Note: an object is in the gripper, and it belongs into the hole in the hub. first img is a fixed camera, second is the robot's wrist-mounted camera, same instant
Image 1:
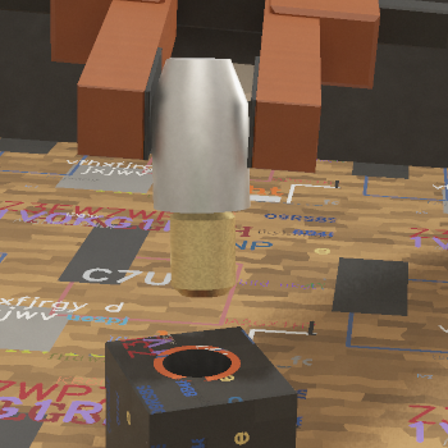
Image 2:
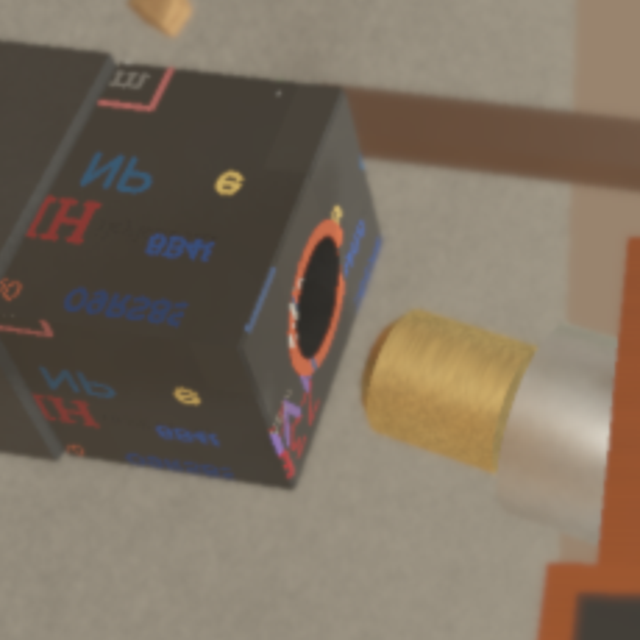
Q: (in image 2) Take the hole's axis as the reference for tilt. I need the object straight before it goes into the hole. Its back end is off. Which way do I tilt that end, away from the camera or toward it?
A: Away from the camera.
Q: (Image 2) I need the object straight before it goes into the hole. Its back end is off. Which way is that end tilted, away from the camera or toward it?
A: Toward the camera.
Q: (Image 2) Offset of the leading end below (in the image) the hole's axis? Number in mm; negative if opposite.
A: +4.8
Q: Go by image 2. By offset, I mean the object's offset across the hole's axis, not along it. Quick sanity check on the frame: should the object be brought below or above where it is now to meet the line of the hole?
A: Above
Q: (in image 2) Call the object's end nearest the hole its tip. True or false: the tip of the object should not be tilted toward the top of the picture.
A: True
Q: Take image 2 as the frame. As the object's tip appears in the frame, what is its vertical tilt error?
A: Tip tilted up
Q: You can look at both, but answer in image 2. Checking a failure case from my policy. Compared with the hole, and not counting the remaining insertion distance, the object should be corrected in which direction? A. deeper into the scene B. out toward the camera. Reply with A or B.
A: A
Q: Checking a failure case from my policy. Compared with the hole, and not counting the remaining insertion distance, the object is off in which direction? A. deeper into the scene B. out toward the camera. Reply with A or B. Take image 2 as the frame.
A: B
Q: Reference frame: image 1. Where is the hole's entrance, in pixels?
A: x=197, y=363
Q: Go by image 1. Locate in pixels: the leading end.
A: x=203, y=293
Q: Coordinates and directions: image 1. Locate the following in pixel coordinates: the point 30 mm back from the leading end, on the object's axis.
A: x=199, y=105
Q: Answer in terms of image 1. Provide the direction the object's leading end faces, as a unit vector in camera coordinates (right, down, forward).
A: [-0.01, 0.99, 0.17]
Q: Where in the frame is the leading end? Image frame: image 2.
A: x=382, y=364
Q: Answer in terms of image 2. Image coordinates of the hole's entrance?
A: x=318, y=296
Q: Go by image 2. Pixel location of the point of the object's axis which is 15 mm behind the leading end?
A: x=550, y=420
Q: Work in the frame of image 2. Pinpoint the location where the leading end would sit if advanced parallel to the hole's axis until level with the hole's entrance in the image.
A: x=282, y=350
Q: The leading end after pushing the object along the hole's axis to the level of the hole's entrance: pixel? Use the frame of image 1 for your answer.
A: x=203, y=342
